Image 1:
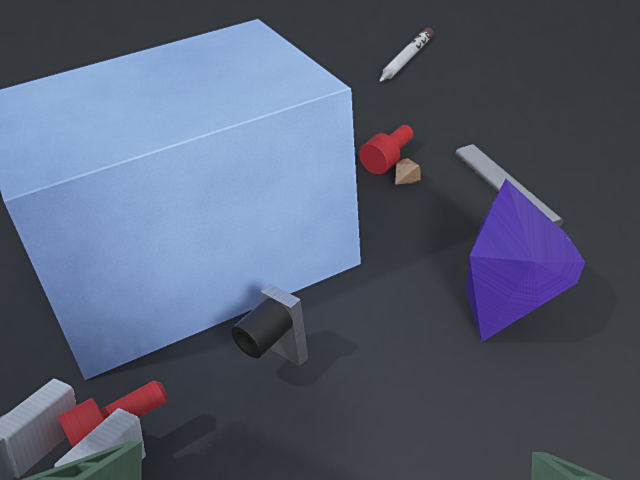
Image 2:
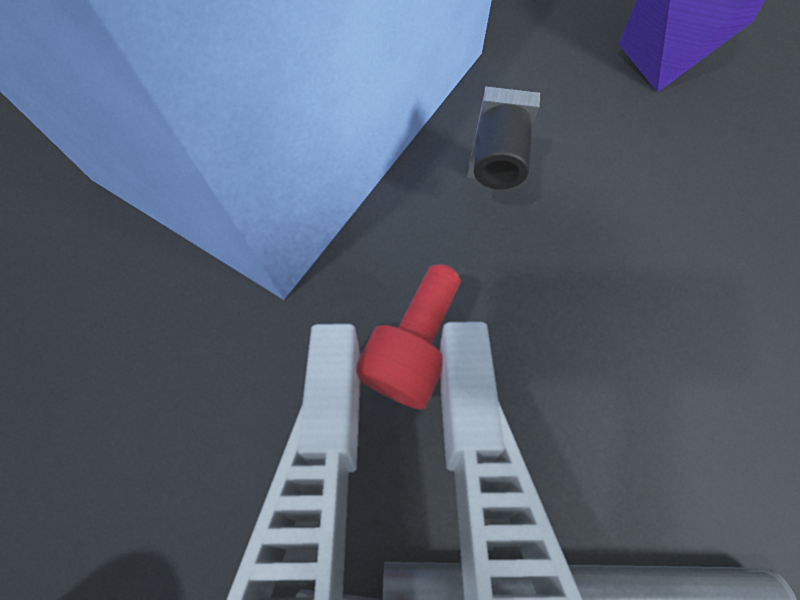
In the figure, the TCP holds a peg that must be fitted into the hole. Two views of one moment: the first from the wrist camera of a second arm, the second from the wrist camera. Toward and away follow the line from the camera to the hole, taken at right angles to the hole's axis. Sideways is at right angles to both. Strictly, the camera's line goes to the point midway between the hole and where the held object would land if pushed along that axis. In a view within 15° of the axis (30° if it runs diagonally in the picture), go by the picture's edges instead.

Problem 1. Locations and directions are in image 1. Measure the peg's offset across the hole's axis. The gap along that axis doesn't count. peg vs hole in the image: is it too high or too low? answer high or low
high

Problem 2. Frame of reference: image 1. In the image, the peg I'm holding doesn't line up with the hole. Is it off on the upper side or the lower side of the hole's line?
upper

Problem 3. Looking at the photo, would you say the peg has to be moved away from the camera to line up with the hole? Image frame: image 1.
No

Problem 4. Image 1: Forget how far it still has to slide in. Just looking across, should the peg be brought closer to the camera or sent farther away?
closer

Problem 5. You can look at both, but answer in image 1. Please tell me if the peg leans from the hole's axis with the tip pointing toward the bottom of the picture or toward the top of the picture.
Down

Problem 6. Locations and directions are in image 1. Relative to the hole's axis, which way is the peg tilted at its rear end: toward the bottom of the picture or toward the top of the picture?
Up

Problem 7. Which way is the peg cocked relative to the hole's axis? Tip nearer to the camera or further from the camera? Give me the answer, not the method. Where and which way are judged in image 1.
Nearer

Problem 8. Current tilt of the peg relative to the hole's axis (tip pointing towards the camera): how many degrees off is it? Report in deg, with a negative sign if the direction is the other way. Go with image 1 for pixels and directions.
11
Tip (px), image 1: (163, 389)
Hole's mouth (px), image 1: (245, 342)
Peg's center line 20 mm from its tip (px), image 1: (114, 416)
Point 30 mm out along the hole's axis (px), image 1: (190, 391)
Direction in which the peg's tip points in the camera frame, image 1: [0.82, -0.42, 0.40]
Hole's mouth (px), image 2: (500, 173)
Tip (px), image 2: (446, 271)
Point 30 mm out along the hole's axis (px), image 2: (492, 258)
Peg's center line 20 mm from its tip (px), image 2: (416, 332)
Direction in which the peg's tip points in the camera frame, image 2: [0.44, -0.83, 0.34]
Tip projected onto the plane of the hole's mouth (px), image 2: (460, 175)
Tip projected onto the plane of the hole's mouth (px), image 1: (225, 335)

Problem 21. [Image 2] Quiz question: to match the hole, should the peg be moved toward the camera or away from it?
Toward it

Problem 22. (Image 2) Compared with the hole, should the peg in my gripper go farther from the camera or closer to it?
It should go closer to the camera.

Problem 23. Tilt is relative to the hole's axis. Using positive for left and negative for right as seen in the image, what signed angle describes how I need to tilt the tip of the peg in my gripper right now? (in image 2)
16°

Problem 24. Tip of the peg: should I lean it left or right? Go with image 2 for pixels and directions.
Left.
